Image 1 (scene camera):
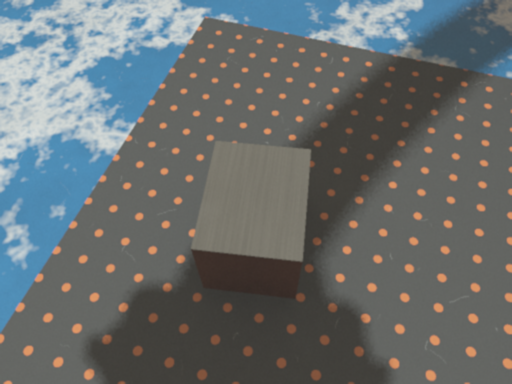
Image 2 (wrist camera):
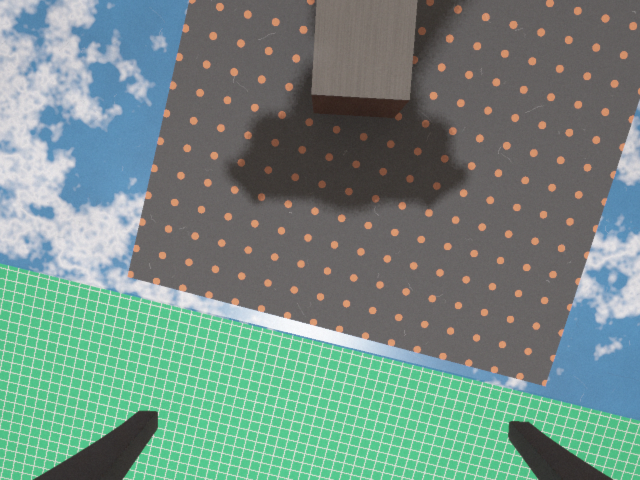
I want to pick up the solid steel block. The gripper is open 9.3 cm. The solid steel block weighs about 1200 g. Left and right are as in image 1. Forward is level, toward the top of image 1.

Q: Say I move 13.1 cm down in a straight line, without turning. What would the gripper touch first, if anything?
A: Nothing
